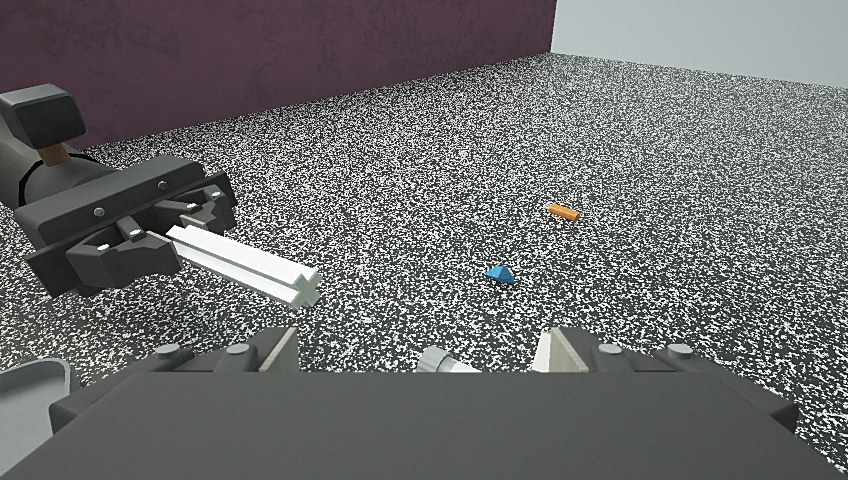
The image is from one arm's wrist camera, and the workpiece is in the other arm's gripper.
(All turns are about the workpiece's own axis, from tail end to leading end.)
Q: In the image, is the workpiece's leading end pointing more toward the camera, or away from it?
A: Toward
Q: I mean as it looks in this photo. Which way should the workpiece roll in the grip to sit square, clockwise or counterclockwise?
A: Clockwise
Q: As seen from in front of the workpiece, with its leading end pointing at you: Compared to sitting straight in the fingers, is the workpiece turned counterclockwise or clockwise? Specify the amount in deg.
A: 19° counterclockwise
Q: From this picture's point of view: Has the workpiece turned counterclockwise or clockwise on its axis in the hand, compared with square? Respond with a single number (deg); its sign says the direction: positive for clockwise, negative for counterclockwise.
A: -19
